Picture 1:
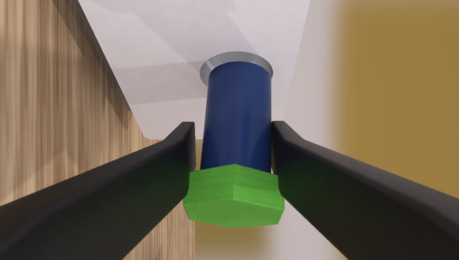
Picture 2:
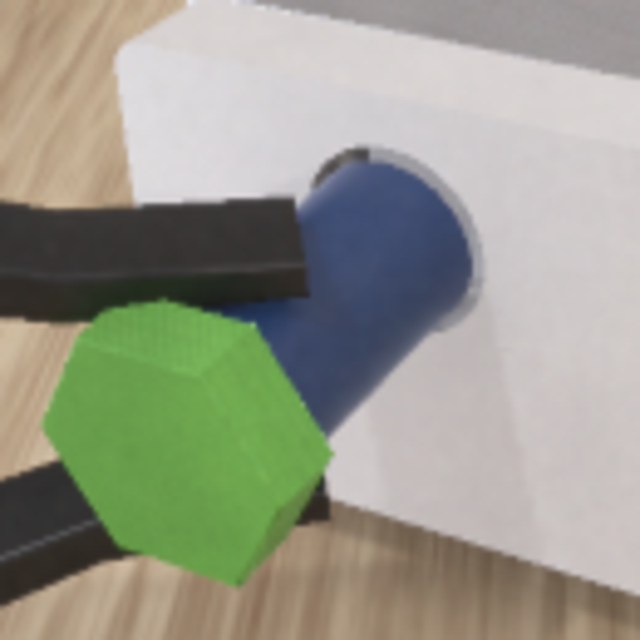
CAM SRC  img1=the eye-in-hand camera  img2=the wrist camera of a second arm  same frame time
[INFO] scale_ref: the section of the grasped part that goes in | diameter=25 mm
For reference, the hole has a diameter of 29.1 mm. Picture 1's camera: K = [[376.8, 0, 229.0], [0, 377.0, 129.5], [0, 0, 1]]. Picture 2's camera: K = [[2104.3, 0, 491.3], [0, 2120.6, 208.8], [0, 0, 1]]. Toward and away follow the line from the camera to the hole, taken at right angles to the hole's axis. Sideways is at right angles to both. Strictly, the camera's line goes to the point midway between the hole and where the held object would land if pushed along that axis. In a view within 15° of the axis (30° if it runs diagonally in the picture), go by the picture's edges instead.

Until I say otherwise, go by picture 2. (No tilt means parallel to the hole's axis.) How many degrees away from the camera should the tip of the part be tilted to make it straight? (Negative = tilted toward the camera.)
2°
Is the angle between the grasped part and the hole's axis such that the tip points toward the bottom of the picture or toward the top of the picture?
Up
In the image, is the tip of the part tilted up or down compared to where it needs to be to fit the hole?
up
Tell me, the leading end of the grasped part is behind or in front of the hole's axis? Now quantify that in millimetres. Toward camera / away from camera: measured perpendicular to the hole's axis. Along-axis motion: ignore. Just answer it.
In front, 1.9 mm
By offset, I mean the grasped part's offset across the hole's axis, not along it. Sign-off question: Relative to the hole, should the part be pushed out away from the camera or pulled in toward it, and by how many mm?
Out away from the camera, 1.9 mm
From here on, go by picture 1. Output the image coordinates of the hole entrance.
(236, 74)
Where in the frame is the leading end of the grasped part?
(239, 80)
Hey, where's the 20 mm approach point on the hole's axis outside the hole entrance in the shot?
(236, 119)
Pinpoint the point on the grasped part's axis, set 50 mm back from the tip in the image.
(234, 203)
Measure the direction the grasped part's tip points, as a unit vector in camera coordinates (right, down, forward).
[0.05, -0.89, 0.46]
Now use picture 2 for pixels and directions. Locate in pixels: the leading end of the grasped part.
(393, 241)
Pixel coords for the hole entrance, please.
(394, 241)
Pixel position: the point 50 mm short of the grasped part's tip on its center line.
(176, 446)
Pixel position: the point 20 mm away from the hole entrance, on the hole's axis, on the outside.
(314, 309)
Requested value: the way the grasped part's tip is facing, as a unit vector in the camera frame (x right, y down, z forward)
[0.49, -0.48, 0.73]
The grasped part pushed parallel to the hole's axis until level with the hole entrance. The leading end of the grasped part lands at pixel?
(401, 234)
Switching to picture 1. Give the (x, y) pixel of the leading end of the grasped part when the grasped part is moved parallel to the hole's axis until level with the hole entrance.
(239, 76)
